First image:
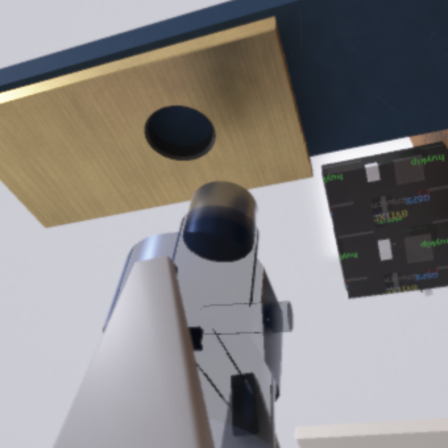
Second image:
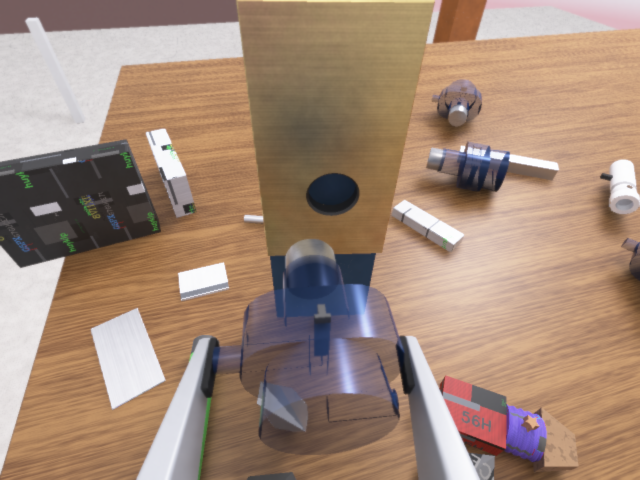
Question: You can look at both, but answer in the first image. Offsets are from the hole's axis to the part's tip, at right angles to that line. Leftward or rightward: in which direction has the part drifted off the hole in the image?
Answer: Rightward
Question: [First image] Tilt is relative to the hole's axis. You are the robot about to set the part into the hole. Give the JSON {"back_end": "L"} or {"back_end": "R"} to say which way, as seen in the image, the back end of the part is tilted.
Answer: {"back_end": "L"}
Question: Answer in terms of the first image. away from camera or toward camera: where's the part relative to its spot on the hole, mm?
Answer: away from camera, 5 mm
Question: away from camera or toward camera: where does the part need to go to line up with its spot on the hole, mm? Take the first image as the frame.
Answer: toward camera, 5 mm
